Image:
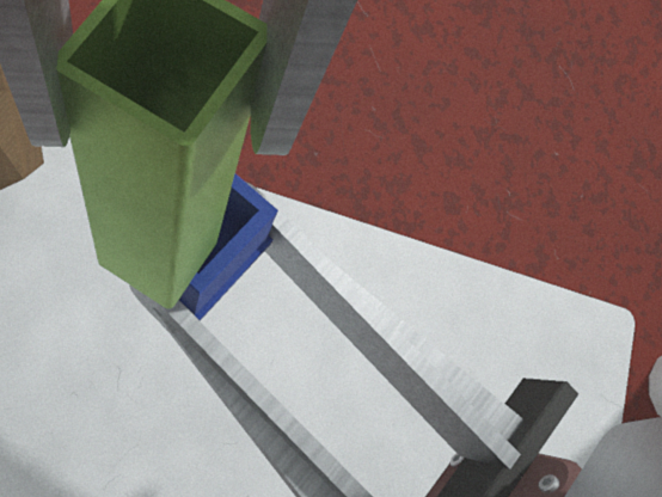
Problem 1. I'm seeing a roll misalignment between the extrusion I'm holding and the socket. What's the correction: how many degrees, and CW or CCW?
9° CW

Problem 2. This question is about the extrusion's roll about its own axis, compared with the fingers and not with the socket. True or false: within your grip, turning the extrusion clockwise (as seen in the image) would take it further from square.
True

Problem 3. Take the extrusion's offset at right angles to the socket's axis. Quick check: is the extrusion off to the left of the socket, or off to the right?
It's off to the left.

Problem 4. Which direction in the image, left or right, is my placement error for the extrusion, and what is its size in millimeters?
Left, 7.6 mm

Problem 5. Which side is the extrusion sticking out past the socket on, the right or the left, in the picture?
left

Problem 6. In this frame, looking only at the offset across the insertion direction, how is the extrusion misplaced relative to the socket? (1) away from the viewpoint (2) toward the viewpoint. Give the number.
2
